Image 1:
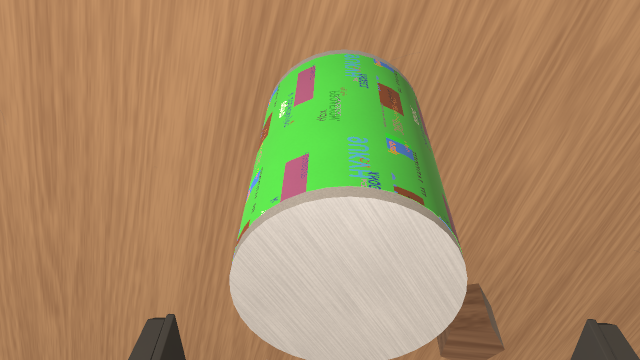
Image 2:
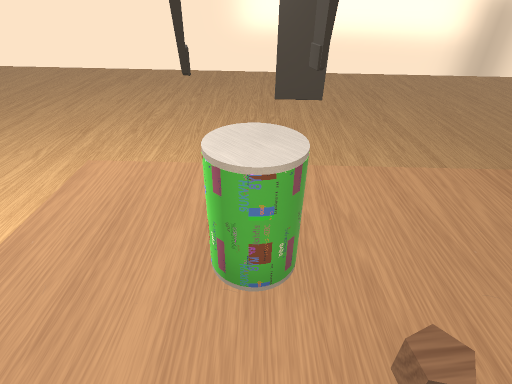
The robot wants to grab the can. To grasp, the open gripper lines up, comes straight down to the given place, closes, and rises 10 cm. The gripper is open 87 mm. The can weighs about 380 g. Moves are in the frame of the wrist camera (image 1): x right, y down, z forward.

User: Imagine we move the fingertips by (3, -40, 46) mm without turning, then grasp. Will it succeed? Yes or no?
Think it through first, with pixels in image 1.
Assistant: Open fingertips: (228, 164) and (511, 165)
Their height above the table: 89 mm
Way in: clear.
The fingers overlap it by 21 mm from their tips.
They meet a corner or a slope.
That's too steep for friction to hold.
Answer: No
